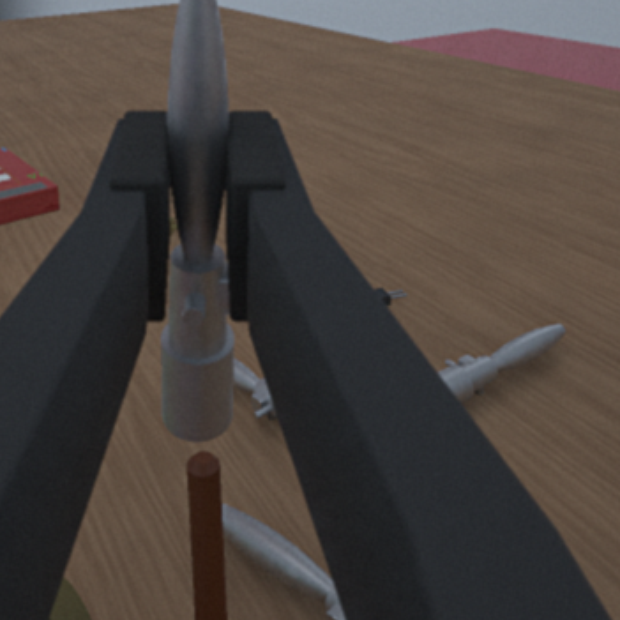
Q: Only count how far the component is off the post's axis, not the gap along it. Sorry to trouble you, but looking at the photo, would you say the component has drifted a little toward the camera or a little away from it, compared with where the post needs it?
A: toward

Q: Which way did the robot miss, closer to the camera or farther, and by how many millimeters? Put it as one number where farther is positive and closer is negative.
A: -9 mm

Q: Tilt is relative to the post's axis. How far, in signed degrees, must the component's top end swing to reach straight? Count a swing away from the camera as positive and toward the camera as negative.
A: +11°

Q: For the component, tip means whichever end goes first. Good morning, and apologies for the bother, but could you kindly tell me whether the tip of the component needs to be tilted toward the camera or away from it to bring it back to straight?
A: Toward

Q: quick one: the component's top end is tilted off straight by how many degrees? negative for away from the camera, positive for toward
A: +11°

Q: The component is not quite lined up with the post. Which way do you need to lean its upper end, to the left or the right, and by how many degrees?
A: To the left, 2°
